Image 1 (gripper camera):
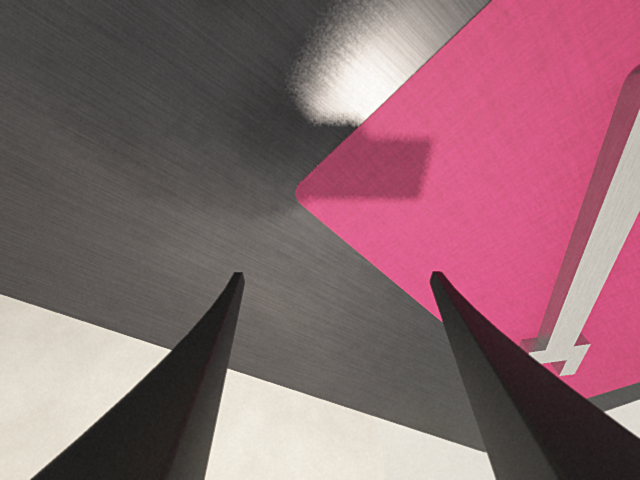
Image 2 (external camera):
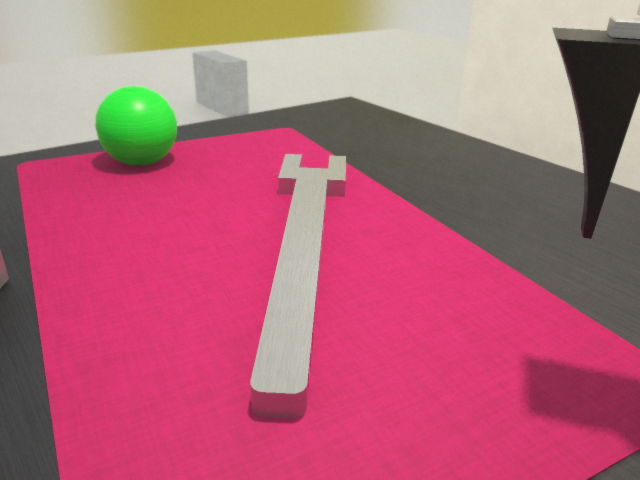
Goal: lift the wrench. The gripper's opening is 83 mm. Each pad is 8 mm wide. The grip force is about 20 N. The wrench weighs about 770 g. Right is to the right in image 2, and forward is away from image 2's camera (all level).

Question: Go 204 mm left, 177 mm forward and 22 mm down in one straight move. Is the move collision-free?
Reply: Yes
